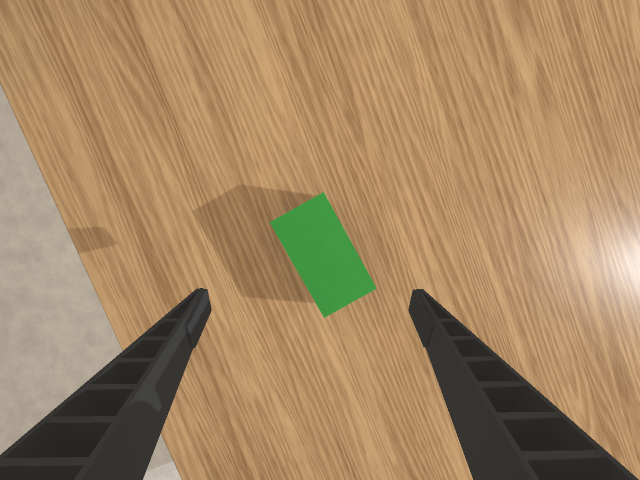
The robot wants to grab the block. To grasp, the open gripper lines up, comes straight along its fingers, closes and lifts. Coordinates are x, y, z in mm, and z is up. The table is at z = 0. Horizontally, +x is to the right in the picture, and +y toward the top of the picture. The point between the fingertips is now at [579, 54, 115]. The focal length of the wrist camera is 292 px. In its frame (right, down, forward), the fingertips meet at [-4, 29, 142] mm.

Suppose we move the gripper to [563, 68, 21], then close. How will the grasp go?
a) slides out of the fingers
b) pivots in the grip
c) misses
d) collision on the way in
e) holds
d
